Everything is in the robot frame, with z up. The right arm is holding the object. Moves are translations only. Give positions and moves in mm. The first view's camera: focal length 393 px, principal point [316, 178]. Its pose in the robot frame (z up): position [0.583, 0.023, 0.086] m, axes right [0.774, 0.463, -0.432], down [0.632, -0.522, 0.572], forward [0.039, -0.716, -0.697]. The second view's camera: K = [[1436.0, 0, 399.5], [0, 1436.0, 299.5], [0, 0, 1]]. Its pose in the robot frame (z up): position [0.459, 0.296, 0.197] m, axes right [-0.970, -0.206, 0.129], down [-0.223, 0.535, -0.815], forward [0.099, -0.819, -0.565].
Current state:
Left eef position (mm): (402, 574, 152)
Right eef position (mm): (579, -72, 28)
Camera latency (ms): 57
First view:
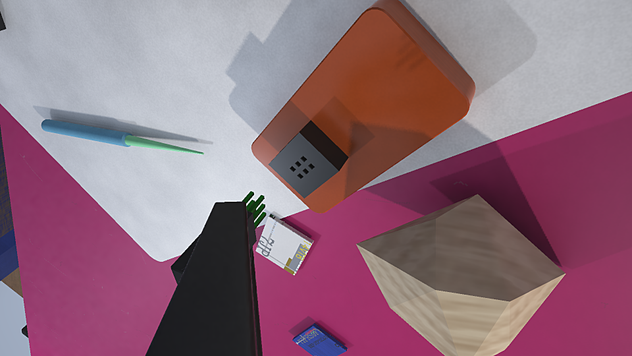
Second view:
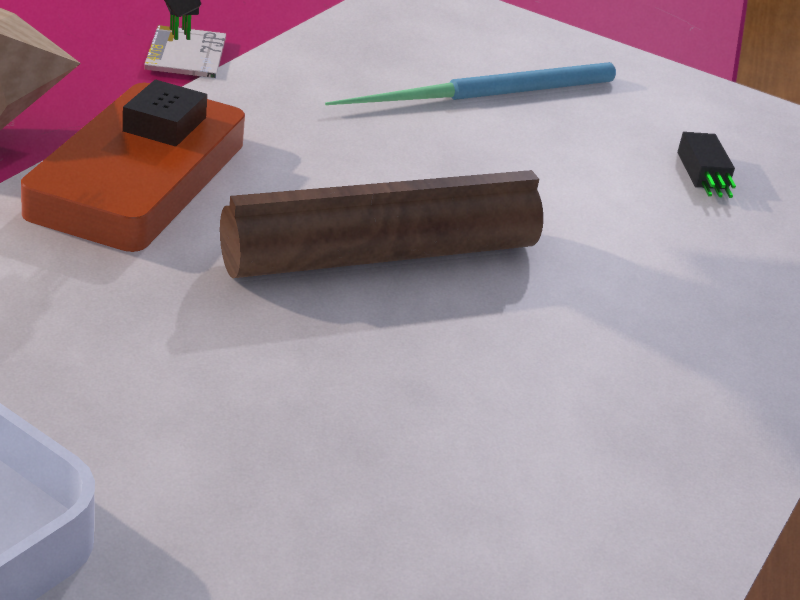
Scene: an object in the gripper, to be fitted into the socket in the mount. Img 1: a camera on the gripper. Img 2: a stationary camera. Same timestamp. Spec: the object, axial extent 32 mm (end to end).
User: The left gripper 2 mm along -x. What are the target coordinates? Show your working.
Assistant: Now at (402, 574, 152)
Move by (-2, 0, 0)
x: 402 - 2 = 400
y: 574 + 0 = 574
z: 152 + 0 = 152
Answer: (400, 574, 152)
